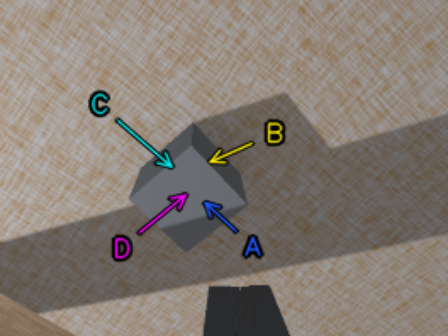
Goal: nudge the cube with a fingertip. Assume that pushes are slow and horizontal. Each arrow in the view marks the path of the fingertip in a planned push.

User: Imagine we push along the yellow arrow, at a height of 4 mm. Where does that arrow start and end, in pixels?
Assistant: From (252, 143) to (210, 161)

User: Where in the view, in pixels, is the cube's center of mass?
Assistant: (189, 185)

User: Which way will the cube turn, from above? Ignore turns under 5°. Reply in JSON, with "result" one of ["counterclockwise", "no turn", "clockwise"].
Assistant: {"result": "no turn"}
